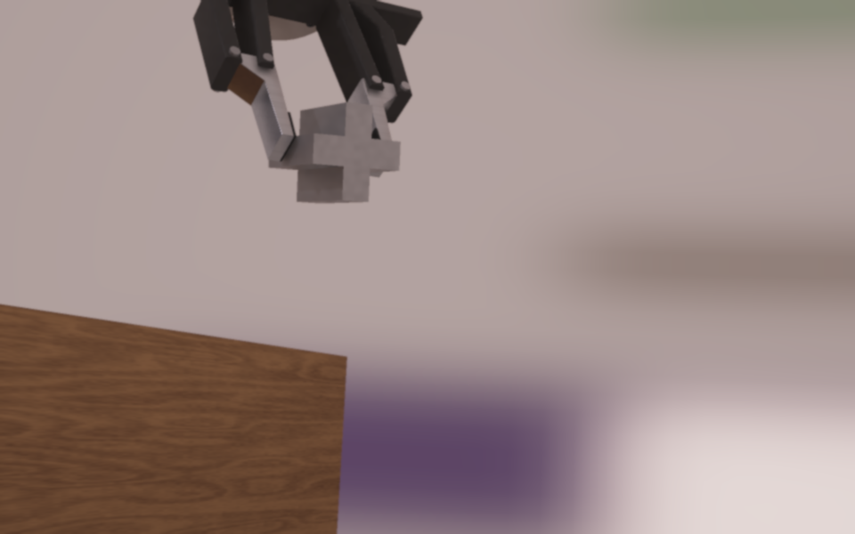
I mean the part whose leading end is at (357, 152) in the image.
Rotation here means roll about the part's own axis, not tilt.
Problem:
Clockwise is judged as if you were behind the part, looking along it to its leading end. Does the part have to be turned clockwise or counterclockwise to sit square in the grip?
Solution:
Counterclockwise
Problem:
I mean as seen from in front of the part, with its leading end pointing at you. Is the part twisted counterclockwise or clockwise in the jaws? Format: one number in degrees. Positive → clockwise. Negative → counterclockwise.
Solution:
-4.0
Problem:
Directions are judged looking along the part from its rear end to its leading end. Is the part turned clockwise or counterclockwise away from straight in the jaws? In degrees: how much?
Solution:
Clockwise, 4.0°
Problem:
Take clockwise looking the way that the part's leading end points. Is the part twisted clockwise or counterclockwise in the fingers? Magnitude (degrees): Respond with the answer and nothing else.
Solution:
Clockwise, 4.0°
